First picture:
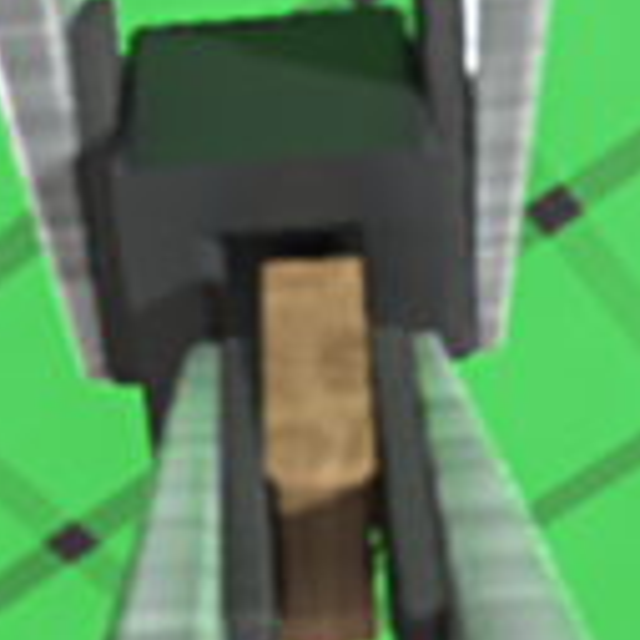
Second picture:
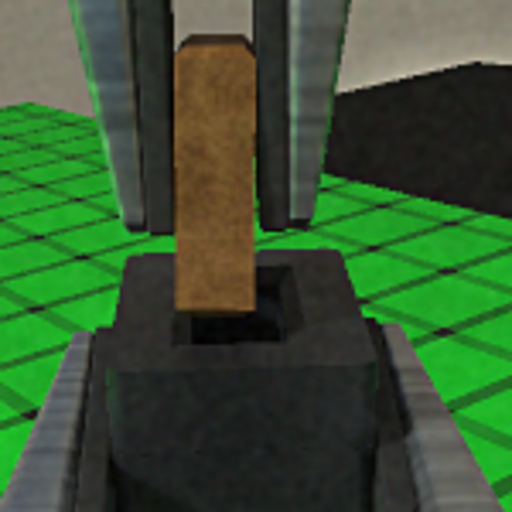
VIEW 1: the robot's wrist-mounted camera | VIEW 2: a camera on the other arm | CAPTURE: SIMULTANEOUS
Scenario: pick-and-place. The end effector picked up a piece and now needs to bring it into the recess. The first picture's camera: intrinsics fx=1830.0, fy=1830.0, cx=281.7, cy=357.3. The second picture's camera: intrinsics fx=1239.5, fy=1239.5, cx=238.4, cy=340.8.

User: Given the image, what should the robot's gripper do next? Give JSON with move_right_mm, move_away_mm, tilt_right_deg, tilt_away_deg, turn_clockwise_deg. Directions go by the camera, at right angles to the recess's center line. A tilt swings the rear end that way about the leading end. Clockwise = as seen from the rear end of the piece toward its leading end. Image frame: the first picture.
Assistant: {"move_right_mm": -1.9, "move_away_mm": 1.4, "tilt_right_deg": 2, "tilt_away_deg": -3, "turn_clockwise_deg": -1}
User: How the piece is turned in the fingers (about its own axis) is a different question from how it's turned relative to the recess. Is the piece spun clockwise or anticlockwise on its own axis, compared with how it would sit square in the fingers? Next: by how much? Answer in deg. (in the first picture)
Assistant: 0°
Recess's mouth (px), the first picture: (290, 353)
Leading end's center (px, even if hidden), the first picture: (316, 345)
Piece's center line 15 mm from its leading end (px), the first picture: (321, 488)
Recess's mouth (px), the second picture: (237, 301)
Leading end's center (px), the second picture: (216, 293)
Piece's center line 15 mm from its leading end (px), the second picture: (215, 127)
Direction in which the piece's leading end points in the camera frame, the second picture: [-0.01, 0.95, 0.31]
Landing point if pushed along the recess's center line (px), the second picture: (216, 307)
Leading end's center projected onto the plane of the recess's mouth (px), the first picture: (315, 335)
